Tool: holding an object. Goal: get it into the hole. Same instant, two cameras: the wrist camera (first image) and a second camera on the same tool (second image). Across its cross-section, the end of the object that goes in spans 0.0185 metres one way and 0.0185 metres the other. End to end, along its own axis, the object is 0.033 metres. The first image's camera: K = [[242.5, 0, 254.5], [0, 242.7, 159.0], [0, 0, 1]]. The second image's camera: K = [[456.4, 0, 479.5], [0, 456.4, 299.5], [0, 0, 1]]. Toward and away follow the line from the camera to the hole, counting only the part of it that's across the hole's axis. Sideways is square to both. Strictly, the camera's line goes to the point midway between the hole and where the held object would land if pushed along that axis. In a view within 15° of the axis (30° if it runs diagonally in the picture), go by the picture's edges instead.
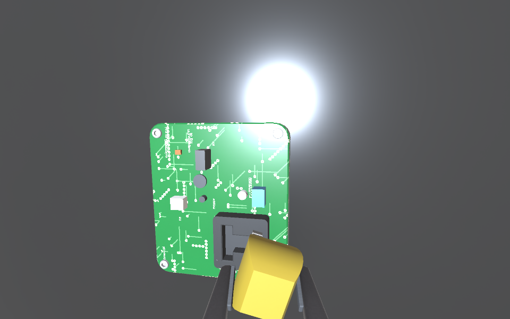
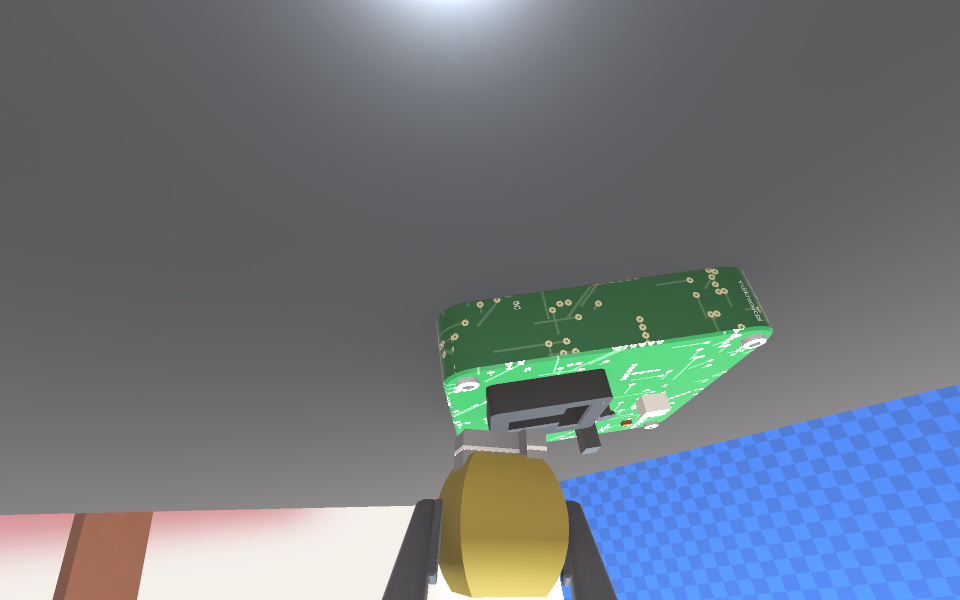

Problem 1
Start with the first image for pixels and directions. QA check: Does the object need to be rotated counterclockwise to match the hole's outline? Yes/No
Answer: Yes
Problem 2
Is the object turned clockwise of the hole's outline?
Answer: Yes.
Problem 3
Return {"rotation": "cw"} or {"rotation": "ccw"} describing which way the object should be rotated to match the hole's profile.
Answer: {"rotation": "ccw"}
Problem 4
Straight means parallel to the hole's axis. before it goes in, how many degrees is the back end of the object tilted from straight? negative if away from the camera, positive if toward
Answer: +3°
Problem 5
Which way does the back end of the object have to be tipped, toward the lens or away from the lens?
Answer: Away from the lens
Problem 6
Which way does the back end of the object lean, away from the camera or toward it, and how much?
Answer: Toward the camera, 3 degrees.
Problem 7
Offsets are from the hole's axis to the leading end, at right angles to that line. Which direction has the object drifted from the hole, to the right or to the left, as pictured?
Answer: It has drifted to the right.
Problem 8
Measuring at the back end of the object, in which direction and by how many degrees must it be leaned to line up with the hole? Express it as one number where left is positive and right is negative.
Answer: +9°
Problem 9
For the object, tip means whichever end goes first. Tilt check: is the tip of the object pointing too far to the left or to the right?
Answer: left
